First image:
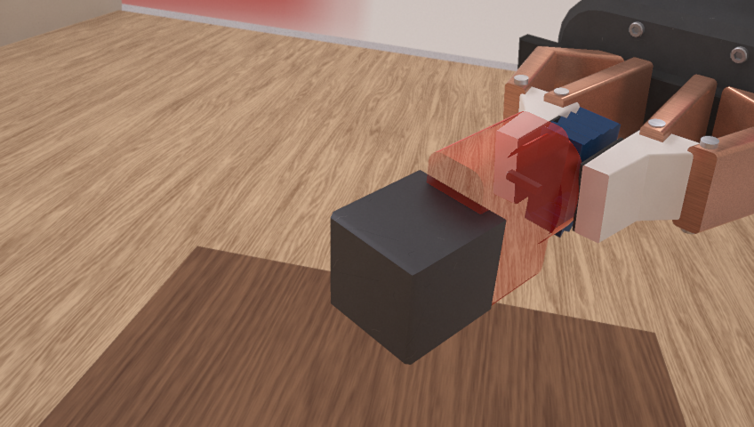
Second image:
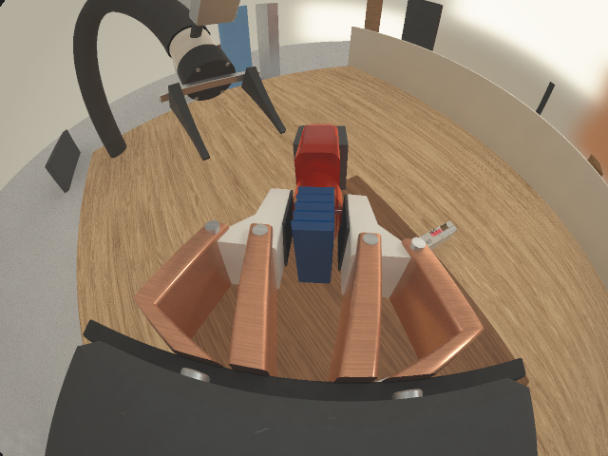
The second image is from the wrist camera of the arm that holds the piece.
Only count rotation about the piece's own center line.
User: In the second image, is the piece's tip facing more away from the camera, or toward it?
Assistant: away
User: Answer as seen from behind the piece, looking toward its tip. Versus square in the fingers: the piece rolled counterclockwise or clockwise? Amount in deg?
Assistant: counterclockwise, 4°
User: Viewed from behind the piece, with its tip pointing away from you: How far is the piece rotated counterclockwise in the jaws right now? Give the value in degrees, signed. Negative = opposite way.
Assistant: 4
